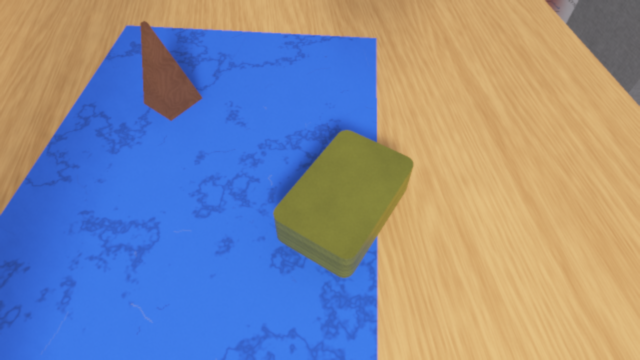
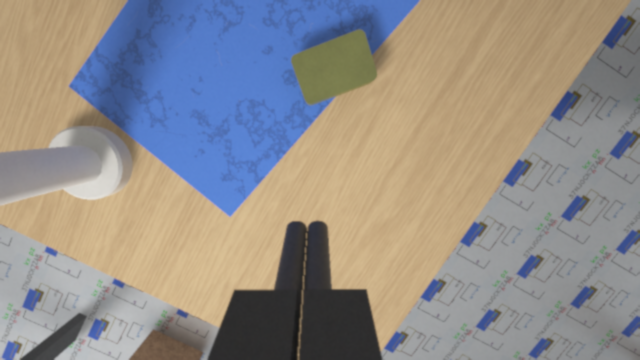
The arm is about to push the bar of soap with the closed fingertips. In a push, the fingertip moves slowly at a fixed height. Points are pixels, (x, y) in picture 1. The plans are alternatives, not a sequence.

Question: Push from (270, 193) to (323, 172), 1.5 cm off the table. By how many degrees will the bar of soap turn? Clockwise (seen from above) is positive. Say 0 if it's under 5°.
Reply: 15

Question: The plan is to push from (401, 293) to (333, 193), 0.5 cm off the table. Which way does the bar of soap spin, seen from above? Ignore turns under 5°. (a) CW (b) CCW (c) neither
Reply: a

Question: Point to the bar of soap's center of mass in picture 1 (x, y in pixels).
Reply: (345, 198)
